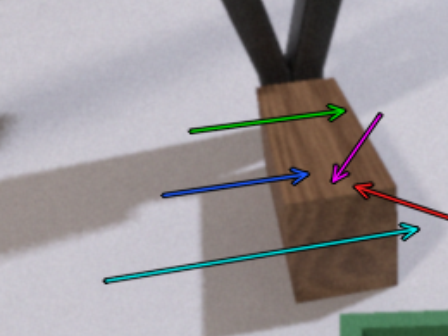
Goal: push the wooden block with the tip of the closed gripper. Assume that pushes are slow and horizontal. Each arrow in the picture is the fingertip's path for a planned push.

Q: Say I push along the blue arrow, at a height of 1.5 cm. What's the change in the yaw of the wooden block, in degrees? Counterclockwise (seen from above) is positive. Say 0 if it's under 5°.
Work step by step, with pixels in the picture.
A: The push goes from (163, 195) to (306, 174).
In the picture, it goes mostly right.
The center of mass is at (317, 174).
The push's line passes through the center of mass.
Pushing right, through the center of mass, slides it with almost no turn.
Answer: 0
